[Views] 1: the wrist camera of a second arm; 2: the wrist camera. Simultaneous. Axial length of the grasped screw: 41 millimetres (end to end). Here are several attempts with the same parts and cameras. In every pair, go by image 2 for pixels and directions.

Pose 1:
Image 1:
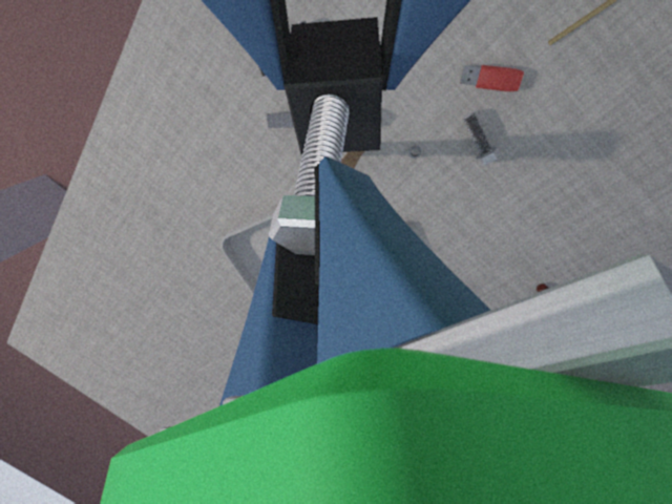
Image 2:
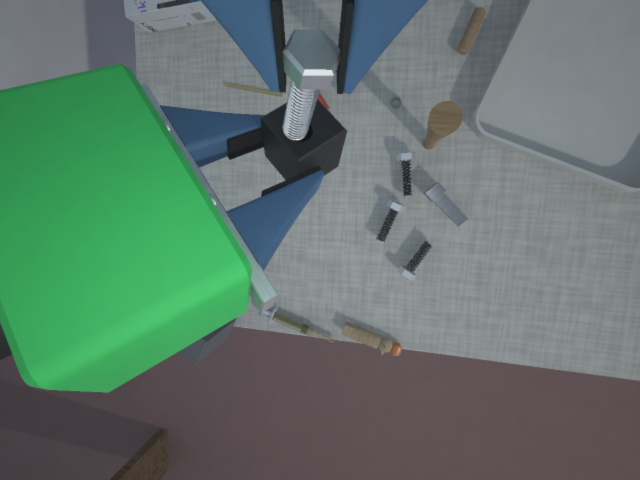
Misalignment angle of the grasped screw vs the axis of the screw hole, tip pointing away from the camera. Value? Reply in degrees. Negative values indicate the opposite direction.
4
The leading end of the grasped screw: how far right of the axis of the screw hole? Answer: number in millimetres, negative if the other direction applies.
-2.0
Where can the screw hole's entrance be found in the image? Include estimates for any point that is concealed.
(299, 130)
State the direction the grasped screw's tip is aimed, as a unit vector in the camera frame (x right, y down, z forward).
[-0.21, 0.26, 0.94]

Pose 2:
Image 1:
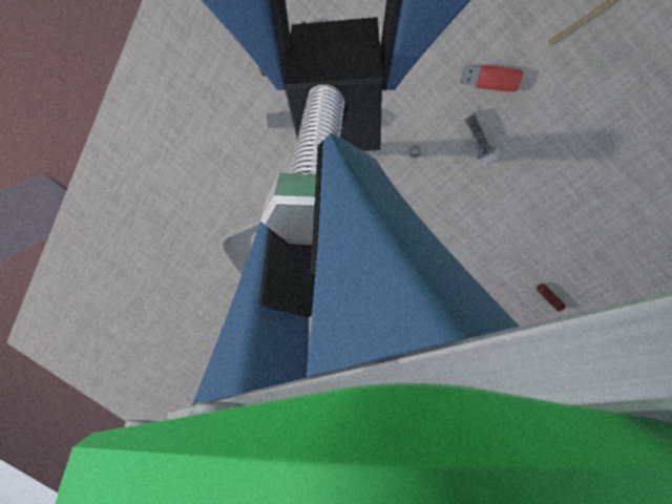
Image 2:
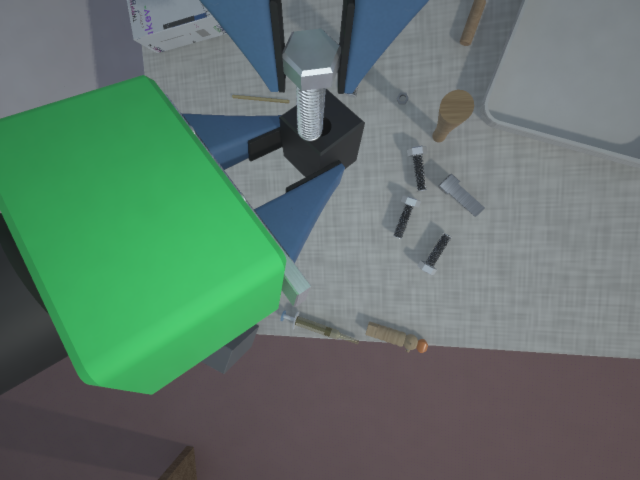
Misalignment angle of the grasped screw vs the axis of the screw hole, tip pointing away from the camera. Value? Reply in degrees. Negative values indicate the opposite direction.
6
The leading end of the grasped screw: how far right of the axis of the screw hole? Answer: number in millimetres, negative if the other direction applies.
-3.5
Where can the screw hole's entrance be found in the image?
(318, 125)
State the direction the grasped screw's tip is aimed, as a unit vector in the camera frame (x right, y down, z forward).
[-0.04, 0.25, 0.97]
